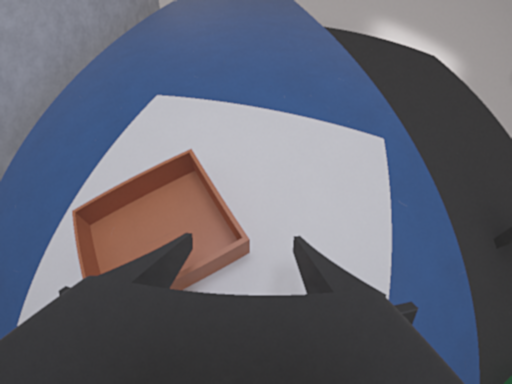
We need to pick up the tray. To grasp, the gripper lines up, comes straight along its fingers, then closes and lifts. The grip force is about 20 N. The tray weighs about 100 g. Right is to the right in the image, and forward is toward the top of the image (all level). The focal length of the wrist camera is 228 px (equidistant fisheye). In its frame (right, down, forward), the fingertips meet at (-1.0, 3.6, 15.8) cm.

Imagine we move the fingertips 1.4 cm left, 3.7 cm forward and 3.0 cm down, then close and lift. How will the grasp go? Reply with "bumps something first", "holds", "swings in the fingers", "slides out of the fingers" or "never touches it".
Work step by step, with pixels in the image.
Open fingertips: (190, 213) and (269, 216)
Their height above the table: 1.7 cm
Way in: clear.
The fingers overlap it by 2.6 cm from their tips.
Width at the pads: 2.3 cm
Once gripped, the pads press on it head-on.
Weight: about 100 g
Center of mass: (151, 235)
The pads can hold that.
Answer: holds
